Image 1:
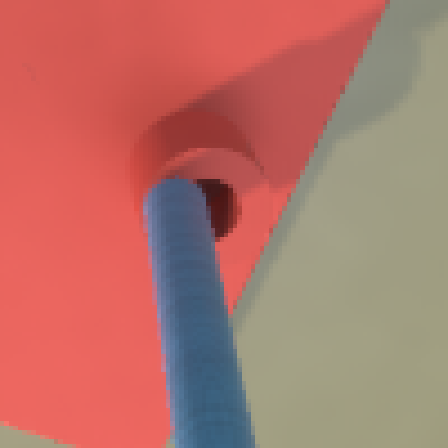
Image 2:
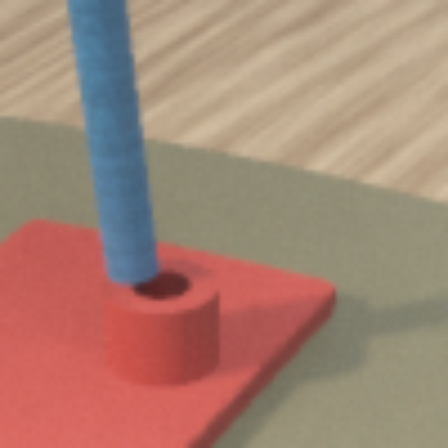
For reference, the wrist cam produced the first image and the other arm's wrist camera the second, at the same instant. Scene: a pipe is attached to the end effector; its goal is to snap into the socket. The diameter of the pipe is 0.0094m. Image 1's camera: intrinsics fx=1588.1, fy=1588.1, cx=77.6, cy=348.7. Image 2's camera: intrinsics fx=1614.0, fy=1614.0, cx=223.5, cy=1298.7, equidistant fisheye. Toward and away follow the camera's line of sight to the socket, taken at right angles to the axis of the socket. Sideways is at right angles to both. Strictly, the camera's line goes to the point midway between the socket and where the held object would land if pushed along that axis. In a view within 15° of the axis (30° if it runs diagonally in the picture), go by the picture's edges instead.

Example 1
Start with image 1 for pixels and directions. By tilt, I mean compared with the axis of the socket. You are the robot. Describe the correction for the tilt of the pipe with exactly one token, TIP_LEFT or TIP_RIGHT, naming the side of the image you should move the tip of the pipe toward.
TIP_LEFT
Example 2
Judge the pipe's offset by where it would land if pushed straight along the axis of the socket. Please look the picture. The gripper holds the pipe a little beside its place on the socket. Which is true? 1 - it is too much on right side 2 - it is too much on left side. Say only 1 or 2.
2
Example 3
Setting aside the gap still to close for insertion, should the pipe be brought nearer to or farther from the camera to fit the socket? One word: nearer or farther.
farther
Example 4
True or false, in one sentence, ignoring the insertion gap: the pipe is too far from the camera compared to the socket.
False, it is not too far from the camera.
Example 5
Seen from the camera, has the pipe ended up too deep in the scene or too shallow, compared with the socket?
Too shallow
